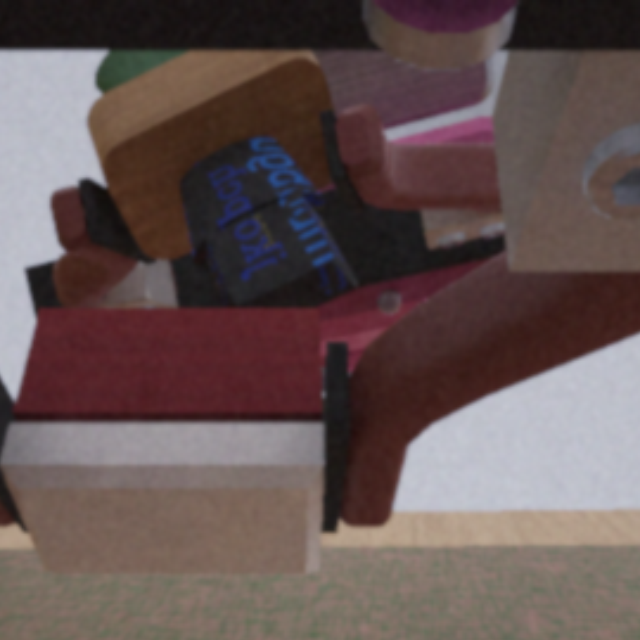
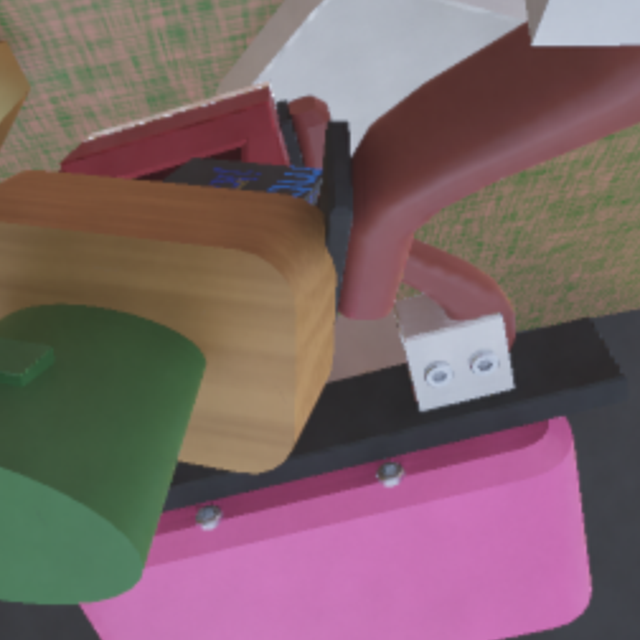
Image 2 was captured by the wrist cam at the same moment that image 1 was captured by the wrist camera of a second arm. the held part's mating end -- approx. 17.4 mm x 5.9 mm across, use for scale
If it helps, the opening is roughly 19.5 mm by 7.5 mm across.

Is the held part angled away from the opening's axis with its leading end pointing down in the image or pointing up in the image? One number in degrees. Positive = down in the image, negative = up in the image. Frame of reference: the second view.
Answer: -5

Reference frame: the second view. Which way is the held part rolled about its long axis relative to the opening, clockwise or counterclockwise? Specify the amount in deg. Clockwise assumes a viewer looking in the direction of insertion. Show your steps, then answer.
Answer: Across its leading end, its midline runs from (200, 179) to (323, 191)
Matched to the opening, that would run from (203, 197) to (320, 172)
So it's rolled about 17° clockwise
Answer: 17° clockwise

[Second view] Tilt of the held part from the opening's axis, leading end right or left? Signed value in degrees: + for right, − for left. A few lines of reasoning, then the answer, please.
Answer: Leading end at (260, 185)
50 mm back along its center line: (66, 379)
If it were straight, that would be at (246, 342)
The difference has a component of 186.3 px left
At about 13.16 px/mm, that's 186.3 / 13.16 = 14.2 mm
Its tail end leans asin(14.2 / 50) = 16° that way, so its leading end points right
Answer: 16

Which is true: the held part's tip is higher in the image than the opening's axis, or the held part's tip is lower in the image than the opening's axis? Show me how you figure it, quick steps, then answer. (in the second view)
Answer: Leading end at (260, 185), opening at (181, 193)
Gap along the axis ≈ 13.0 mm
Pushed straight in, it lands at (262, 163)
Its miss has a component of 30.1 px up in the image
Scale that way ≈ 7.15 px/mm
Offset = 30.1 / 7.15 = 4.2 mm
Answer: Higher

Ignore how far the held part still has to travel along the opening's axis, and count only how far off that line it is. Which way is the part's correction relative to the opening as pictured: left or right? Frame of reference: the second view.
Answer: Left

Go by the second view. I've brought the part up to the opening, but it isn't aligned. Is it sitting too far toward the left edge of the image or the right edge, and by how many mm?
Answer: The right edge, 11.2 mm
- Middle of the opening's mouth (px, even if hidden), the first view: (188, 367)
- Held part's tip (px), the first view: (291, 300)
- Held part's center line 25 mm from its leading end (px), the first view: (239, 189)
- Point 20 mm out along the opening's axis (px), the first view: (199, 259)
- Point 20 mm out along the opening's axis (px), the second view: (165, 233)
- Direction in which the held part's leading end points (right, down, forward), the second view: [0.31, -0.44, 0.84]
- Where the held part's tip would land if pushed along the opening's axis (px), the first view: (291, 372)
